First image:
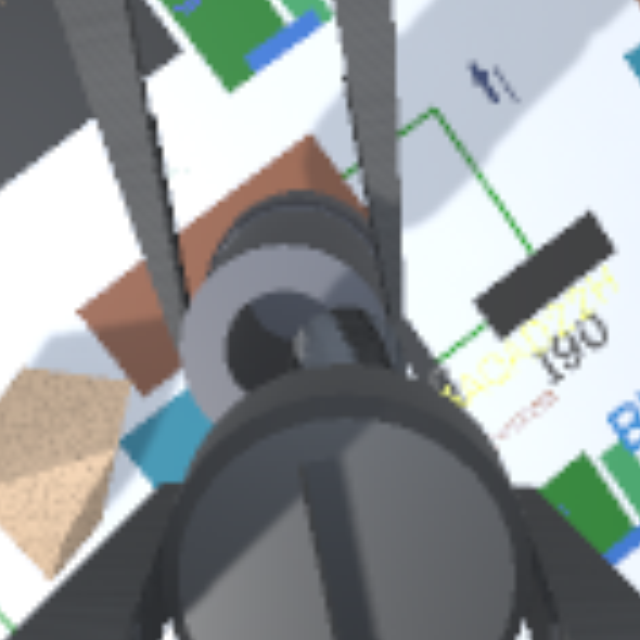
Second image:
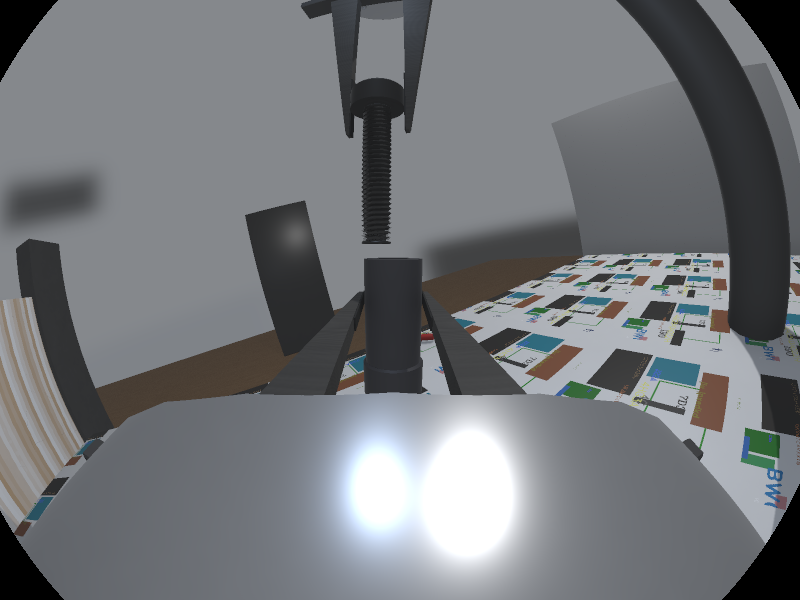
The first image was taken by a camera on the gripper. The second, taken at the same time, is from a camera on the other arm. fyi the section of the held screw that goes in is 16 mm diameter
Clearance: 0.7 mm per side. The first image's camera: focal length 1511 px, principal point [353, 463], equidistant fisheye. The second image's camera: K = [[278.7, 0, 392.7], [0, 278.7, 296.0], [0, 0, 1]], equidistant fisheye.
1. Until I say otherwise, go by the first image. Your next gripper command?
Move the held screw 9 mm to the left. Then guide it straight in.
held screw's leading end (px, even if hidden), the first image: [347, 360]
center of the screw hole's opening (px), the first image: [284, 349]
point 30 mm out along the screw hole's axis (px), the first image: [275, 395]
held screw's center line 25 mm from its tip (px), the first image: [347, 400]
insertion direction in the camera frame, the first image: [0.00, -0.26, 0.96]
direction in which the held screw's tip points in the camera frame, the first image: [0.00, -0.26, 0.96]
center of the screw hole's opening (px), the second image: [393, 258]
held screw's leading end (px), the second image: [376, 243]
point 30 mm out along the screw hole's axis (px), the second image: [393, 201]
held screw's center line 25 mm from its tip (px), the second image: [376, 197]
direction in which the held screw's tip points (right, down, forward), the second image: [0.00, 0.99, 0.17]
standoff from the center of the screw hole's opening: 8 mm
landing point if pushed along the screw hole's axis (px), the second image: [376, 258]
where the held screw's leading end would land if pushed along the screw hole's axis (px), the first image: [347, 349]
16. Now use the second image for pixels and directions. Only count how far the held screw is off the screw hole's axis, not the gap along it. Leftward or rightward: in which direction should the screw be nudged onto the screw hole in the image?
Rightward
